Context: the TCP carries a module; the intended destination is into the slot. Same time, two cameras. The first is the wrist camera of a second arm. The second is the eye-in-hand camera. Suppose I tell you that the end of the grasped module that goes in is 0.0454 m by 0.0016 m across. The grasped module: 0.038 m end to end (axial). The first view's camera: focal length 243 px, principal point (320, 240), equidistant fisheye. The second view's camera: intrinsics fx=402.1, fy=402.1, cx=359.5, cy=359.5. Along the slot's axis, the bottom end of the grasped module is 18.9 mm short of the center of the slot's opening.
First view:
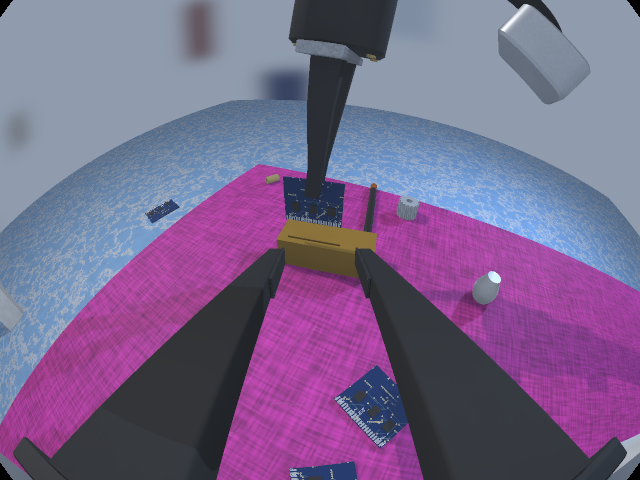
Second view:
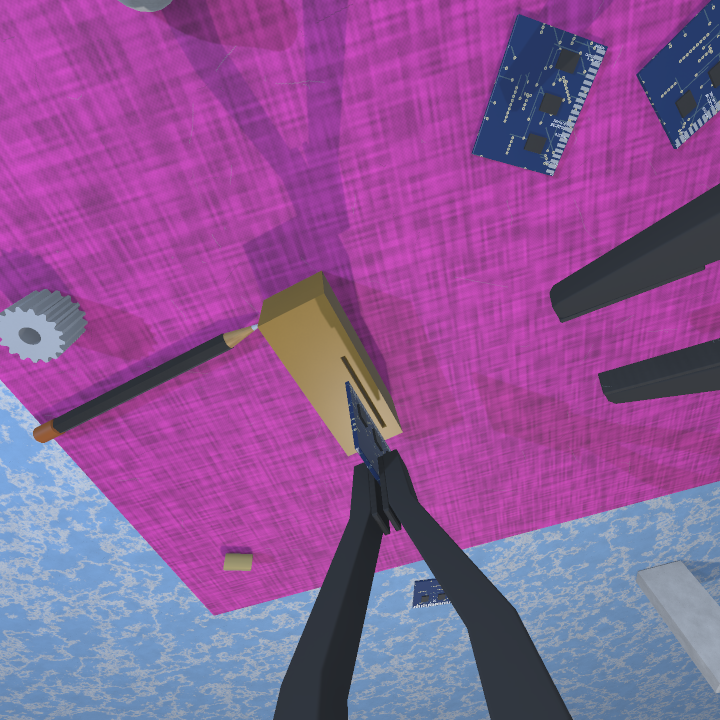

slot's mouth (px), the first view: (313, 240)
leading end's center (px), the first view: (313, 222)
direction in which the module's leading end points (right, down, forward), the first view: [-0.02, 0.75, 0.66]
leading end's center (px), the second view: (370, 420)
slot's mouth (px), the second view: (365, 394)
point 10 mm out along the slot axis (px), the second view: (367, 407)
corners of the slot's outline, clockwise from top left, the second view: (341, 358), (344, 356), (386, 426), (382, 427)
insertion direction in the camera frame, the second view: [-0.11, -0.51, 0.85]
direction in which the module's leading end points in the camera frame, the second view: [-0.11, -0.51, 0.85]
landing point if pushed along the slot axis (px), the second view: (364, 394)
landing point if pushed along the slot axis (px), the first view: (313, 240)
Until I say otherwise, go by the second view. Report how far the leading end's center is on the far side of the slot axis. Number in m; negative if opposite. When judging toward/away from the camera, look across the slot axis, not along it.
0.0001
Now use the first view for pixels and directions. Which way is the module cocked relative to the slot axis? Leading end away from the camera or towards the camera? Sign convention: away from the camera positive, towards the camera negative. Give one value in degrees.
0
